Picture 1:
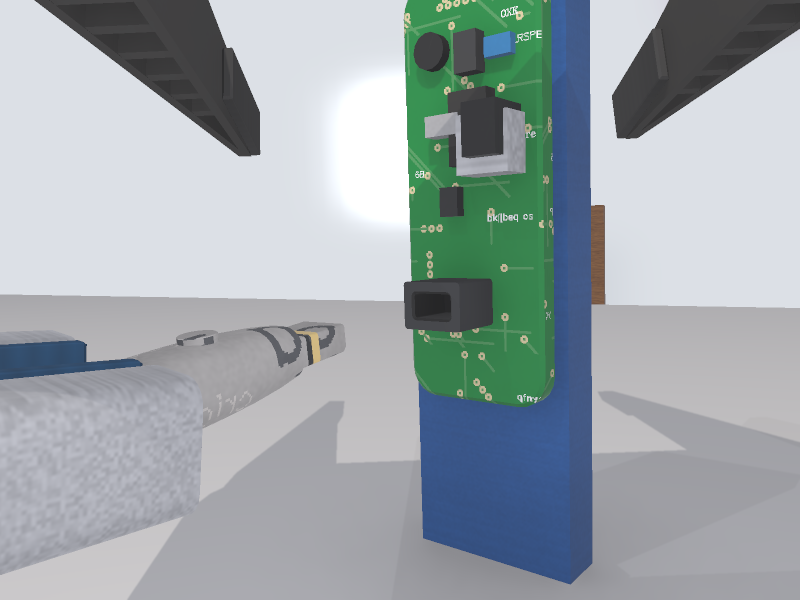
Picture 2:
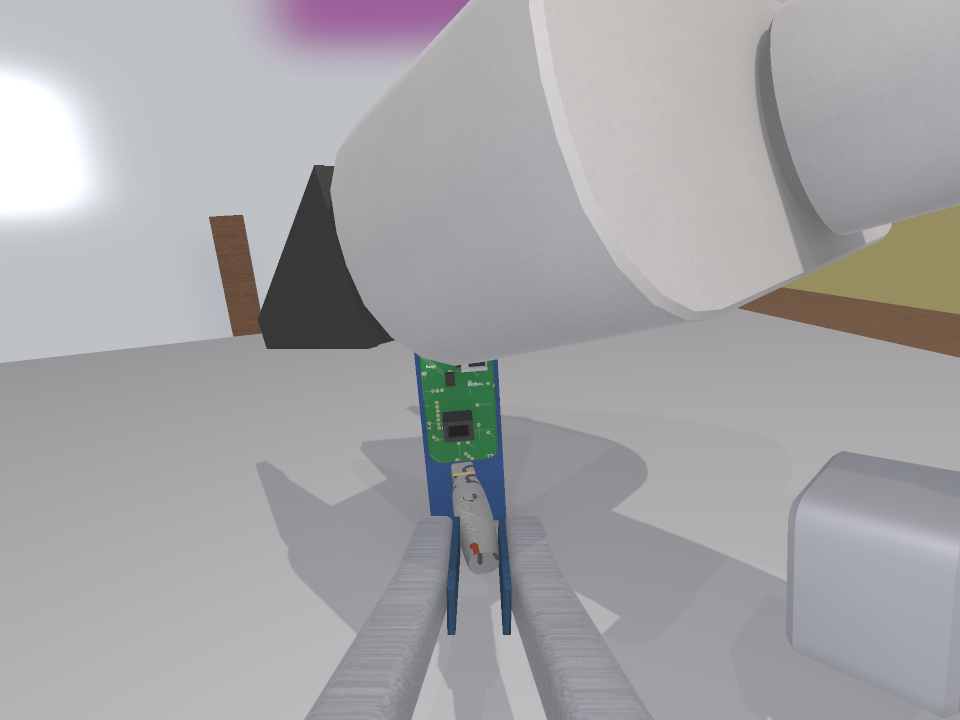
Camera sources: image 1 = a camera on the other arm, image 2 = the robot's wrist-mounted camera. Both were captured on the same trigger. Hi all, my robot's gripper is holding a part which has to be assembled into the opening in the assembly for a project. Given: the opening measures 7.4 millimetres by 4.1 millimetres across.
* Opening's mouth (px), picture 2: [458, 431]
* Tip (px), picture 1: [327, 334]
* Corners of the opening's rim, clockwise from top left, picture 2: [448, 427], [468, 425], [468, 435], [449, 437]
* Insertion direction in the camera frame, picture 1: [0.62, -0.09, 0.78]
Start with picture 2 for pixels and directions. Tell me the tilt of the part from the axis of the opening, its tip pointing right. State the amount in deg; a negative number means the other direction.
-5.1
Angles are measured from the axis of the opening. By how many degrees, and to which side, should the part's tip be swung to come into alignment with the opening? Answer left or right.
5.1 degrees, right
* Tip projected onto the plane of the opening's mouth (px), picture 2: [459, 435]
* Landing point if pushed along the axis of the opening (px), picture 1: [432, 315]
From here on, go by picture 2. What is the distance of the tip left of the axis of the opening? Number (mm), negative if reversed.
0
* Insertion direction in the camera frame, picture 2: [-0.07, -0.27, 0.96]
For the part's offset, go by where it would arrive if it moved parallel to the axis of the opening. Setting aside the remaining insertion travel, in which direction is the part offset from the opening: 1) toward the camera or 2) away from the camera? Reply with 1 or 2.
2
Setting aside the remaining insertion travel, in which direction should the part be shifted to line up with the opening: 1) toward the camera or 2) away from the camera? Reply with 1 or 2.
1
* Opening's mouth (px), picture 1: [431, 306]
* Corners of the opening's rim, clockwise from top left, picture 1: [413, 293], [449, 294], [449, 320], [413, 317]
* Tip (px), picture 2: [461, 467]
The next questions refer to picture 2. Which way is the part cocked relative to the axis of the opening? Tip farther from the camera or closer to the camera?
Closer
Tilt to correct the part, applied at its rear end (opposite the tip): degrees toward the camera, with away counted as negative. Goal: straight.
5.5°
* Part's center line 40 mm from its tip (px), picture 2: [482, 555]
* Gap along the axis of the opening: 25 mm
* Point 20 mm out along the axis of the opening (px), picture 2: [460, 456]
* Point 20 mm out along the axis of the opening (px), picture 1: [349, 320]
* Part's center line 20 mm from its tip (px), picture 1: [215, 375]
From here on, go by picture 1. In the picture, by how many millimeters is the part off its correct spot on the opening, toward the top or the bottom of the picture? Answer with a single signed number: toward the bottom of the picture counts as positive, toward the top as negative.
+2 mm
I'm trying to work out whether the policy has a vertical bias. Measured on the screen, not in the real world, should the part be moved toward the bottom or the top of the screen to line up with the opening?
Top
